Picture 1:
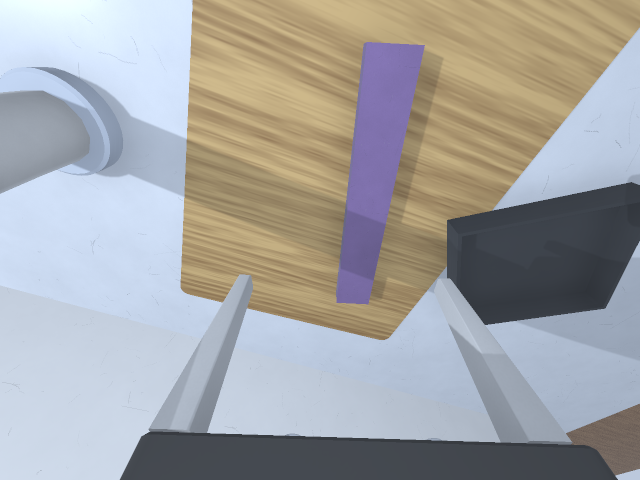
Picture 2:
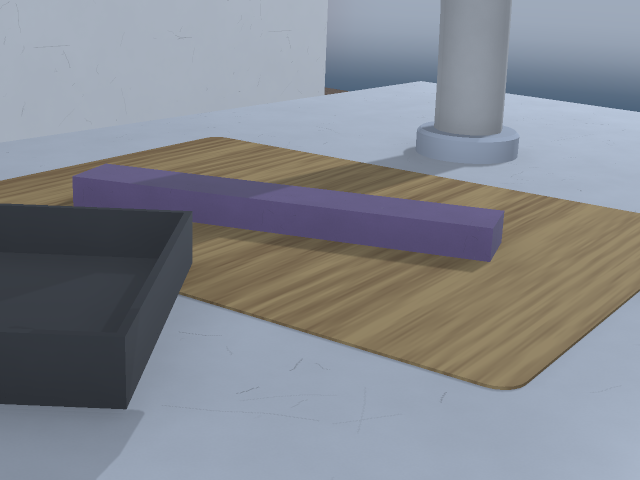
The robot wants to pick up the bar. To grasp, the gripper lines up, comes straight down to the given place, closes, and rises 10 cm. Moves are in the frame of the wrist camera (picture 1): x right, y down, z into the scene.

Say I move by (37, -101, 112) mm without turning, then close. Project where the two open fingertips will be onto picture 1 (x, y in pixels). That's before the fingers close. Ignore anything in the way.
(321, 157) and (422, 158)

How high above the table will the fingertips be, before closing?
10 mm

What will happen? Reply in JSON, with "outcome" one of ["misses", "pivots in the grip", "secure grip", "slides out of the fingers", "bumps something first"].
{"outcome": "secure grip"}
